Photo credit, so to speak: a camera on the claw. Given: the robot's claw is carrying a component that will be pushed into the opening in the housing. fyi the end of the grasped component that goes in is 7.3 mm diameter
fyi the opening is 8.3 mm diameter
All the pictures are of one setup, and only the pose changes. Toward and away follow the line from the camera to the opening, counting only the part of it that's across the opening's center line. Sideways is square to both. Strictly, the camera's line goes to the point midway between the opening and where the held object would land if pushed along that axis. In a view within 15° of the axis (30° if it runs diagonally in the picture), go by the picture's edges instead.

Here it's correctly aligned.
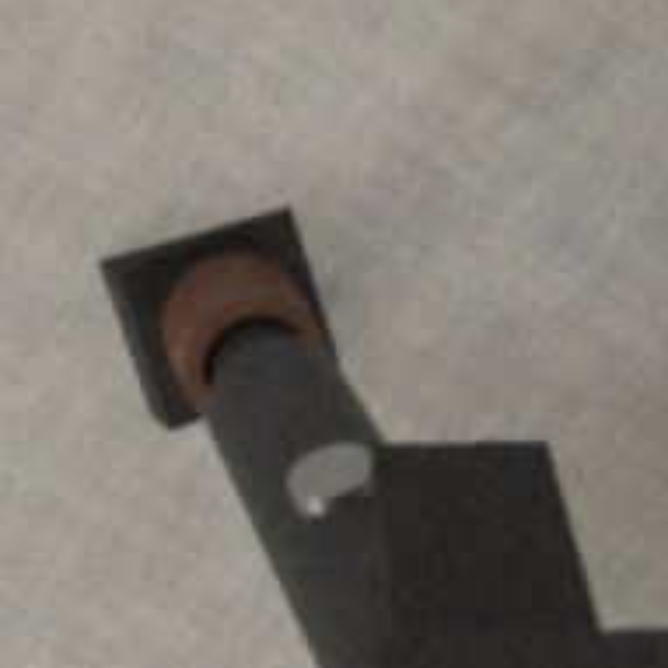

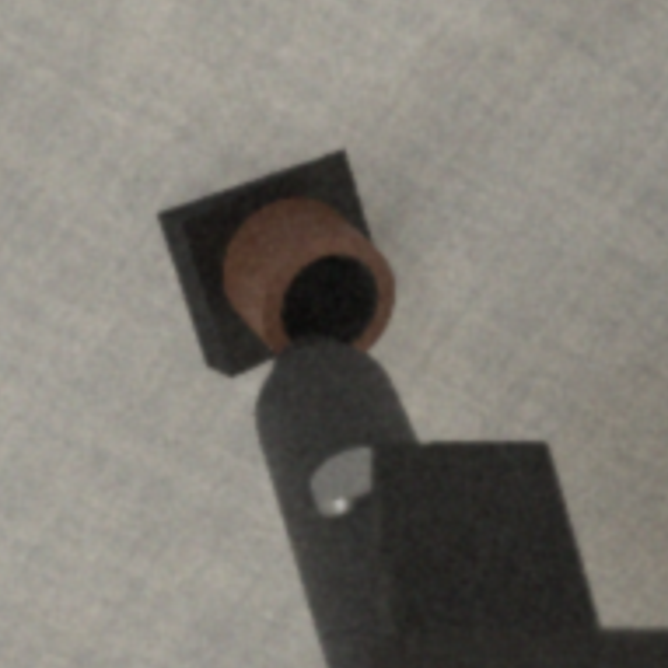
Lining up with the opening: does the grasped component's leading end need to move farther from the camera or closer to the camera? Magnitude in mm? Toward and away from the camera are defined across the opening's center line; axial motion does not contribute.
closer, 2.4 mm

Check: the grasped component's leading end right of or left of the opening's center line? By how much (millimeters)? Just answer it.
left, 5.1 mm

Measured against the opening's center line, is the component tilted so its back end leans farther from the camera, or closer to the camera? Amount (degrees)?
closer, 10°
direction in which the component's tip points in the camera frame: [-0.13, -0.19, 0.97]
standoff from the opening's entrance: 1.9 mm

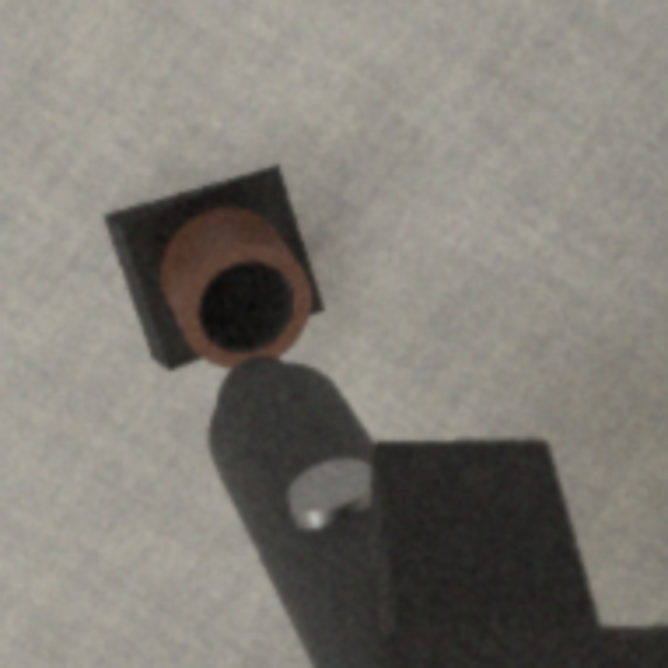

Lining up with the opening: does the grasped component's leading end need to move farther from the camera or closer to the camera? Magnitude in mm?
farther, 1.6 mm

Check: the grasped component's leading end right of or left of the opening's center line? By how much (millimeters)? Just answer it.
left, 2.7 mm

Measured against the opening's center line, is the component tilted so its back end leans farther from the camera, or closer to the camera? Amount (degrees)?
closer, 3°
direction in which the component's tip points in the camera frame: [-0.23, -0.16, 0.96]
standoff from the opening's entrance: 17.5 mm

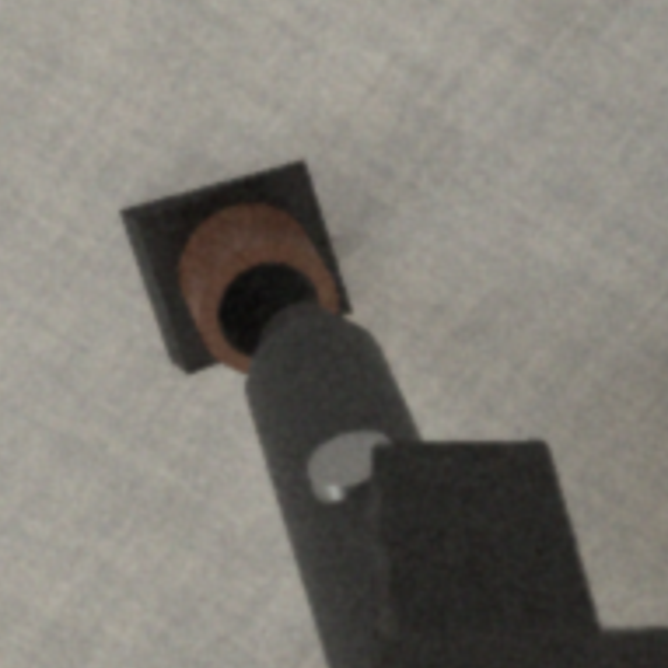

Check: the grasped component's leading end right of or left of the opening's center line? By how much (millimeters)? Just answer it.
right, 1.3 mm
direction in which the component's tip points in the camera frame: [-0.15, -0.25, 0.96]
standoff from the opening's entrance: 6.9 mm

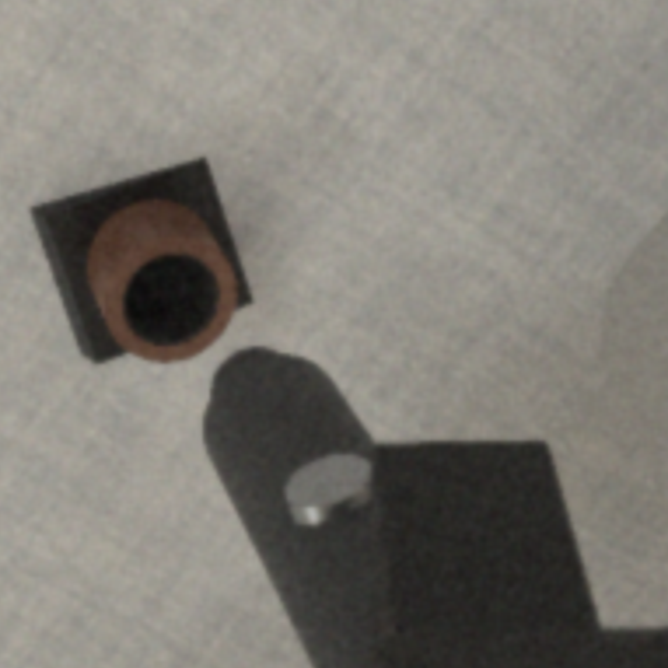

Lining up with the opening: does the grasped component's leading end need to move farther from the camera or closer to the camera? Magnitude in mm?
closer, 1.5 mm

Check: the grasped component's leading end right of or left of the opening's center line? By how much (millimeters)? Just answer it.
right, 2.7 mm

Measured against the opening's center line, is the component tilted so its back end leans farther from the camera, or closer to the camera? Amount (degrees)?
closer, 2°
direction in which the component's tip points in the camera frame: [-0.24, -0.18, 0.95]
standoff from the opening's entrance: 17.9 mm

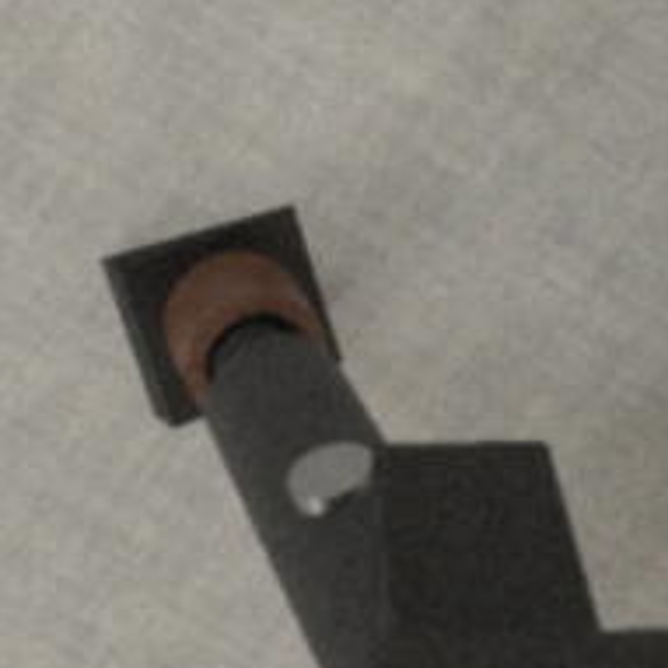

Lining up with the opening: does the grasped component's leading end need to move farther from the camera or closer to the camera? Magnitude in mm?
farther, 0.1 mm

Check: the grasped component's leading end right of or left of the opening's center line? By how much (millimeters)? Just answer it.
left, 0.2 mm

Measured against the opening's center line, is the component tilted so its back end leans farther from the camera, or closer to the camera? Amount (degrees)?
0°
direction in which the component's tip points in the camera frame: [-0.24, -0.21, 0.95]
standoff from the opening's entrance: 0.2 mm

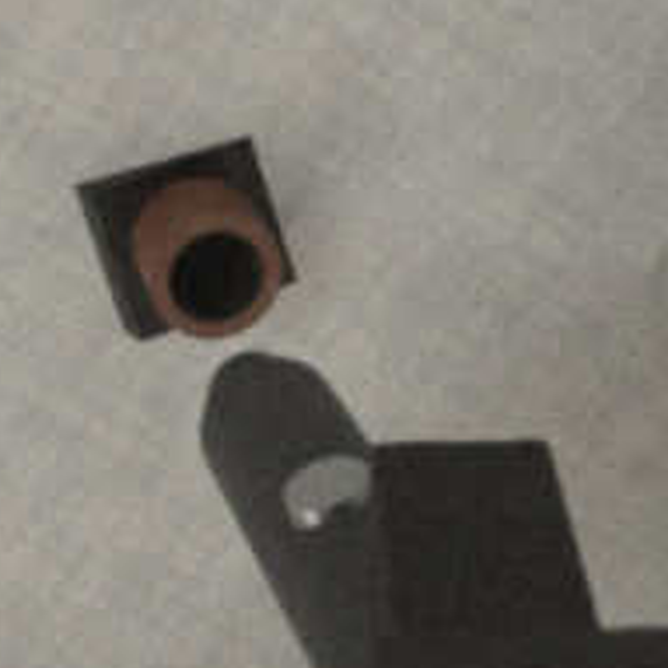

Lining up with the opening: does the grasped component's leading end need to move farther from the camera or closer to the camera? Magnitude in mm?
closer, 1.5 mm

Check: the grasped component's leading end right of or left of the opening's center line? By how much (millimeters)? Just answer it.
left, 2.2 mm

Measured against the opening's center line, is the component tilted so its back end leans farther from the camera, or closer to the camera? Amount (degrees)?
closer, 2°
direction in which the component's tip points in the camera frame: [-0.25, -0.17, 0.95]
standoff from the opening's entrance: 17.8 mm

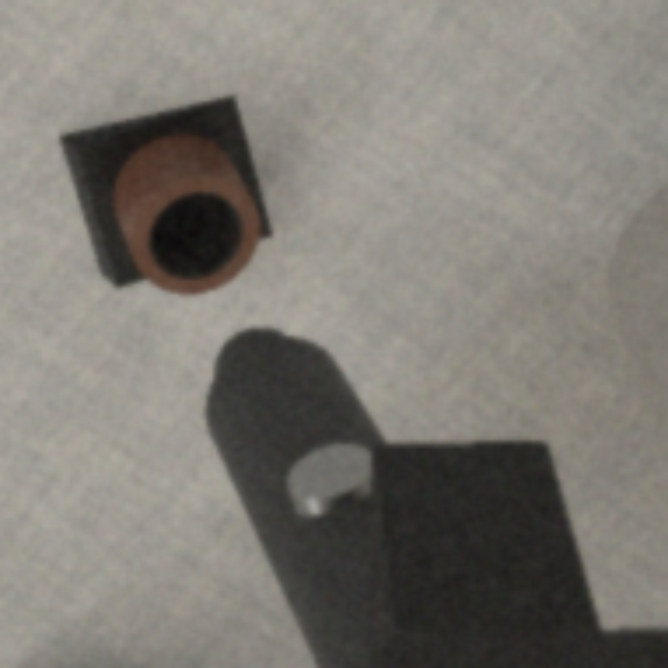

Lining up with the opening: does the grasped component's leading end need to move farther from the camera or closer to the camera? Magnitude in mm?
0.0 mm

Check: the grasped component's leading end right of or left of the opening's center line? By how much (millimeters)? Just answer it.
0.0 mm

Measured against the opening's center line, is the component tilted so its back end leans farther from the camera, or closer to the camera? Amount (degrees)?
closer, 5°
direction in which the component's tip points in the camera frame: [-0.23, -0.21, 0.95]
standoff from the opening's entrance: 23.1 mm
